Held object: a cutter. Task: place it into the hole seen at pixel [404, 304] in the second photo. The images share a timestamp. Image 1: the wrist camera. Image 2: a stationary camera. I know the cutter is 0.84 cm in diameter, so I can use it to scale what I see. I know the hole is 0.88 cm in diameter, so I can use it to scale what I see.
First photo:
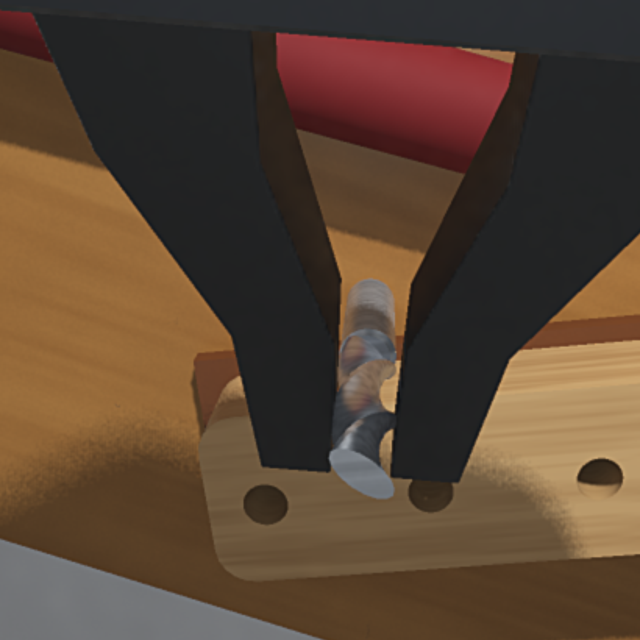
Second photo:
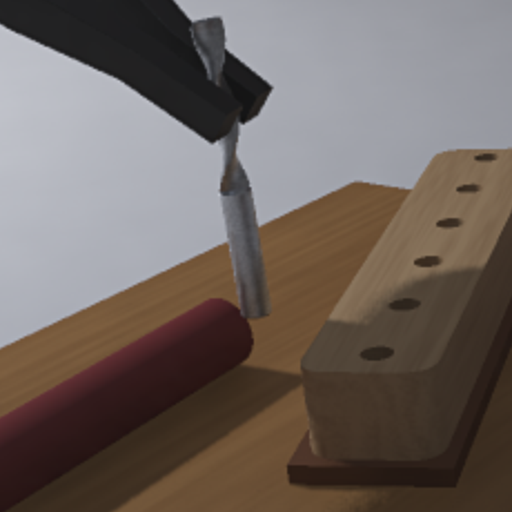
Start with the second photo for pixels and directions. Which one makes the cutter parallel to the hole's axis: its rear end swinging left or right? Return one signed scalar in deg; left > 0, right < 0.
-2

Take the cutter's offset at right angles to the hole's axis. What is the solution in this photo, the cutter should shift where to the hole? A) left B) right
B

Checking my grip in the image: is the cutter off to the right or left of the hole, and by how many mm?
Left, 39 mm

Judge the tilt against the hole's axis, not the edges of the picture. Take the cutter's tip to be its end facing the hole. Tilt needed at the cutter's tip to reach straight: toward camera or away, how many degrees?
Away, 2°

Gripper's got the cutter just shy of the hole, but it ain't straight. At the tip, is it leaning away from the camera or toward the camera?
Toward
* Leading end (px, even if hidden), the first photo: (370, 300)
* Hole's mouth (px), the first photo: (430, 492)
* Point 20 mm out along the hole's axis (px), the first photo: (434, 543)
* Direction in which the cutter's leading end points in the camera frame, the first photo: [0.02, -0.35, 0.94]
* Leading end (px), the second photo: (257, 314)
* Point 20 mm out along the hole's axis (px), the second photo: (397, 234)
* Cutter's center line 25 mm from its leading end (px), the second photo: (241, 226)
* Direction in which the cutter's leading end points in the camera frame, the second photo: [0.11, 0.90, 0.42]
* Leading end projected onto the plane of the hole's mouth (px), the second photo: (257, 315)
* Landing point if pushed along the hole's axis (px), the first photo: (370, 300)
